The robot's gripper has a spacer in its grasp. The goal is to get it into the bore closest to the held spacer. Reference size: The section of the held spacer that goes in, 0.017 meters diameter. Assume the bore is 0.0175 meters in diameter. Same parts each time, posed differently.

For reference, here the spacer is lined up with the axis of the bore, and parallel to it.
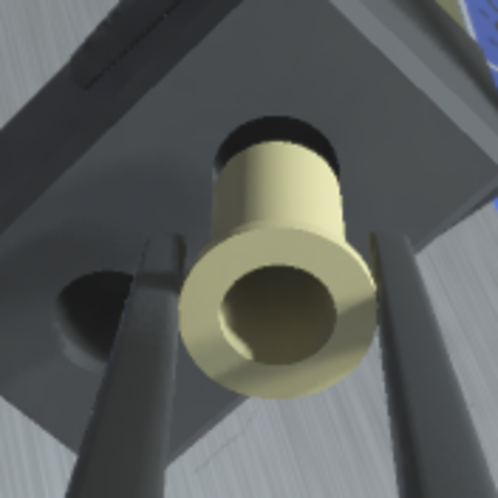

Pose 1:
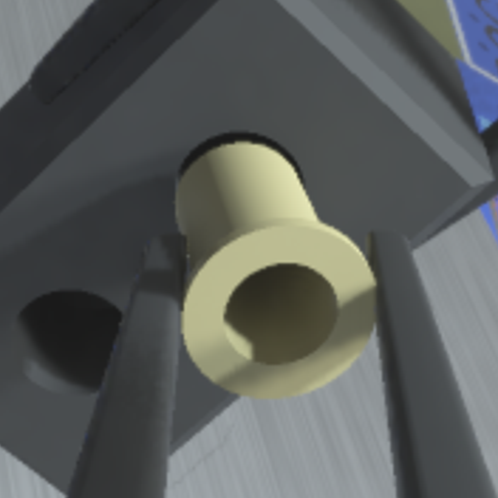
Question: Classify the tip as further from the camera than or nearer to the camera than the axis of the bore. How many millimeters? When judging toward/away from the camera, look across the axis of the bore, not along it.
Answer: 0 mm

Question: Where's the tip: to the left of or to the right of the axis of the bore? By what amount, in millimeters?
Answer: 0 mm

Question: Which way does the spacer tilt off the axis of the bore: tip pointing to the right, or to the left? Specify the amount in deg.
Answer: Left, 10°
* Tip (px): (238, 201)

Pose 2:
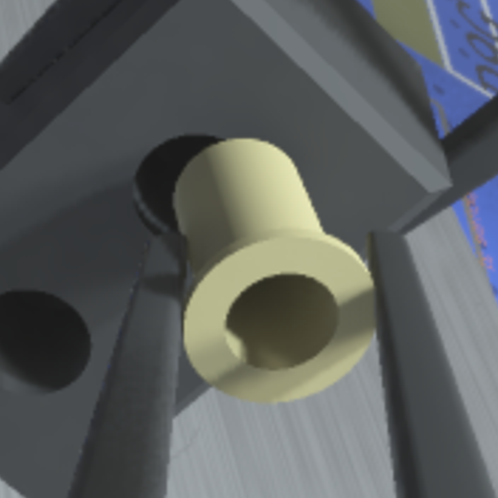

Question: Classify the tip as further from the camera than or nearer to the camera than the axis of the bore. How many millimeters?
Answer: Nearer, 2 mm

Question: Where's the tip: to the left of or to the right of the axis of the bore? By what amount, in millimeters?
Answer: Right, 5 mm

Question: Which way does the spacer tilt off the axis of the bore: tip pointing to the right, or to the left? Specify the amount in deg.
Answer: Left, 11°
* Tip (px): (237, 195)

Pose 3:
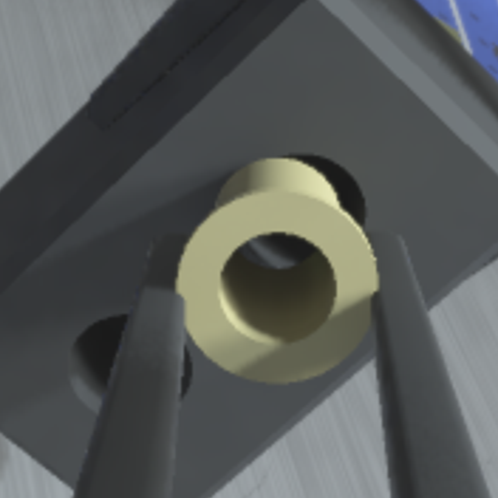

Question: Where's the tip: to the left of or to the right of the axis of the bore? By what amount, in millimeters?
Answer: Left, 3 mm
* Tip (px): (277, 220)
